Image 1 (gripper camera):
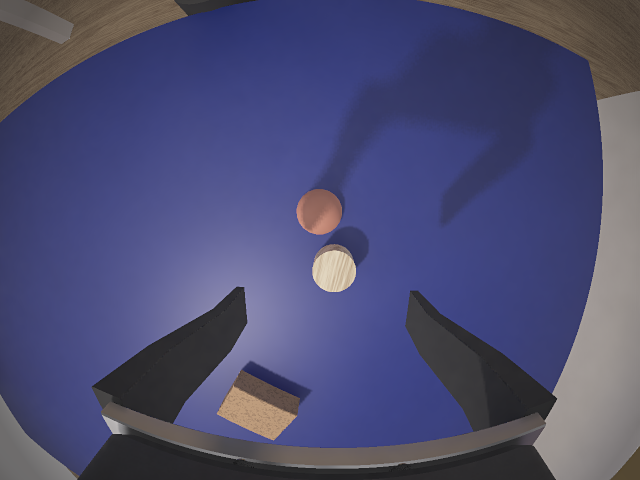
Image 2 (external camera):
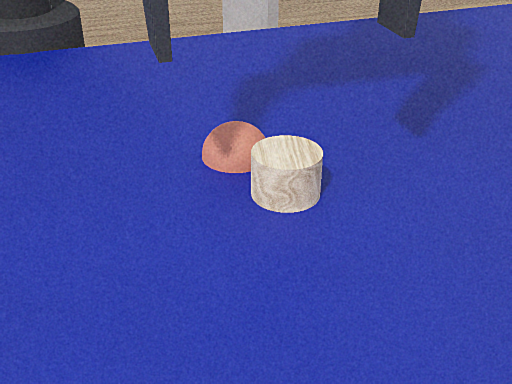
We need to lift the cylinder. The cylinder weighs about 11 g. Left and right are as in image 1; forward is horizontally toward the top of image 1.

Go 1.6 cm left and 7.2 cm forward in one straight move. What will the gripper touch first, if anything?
Nothing
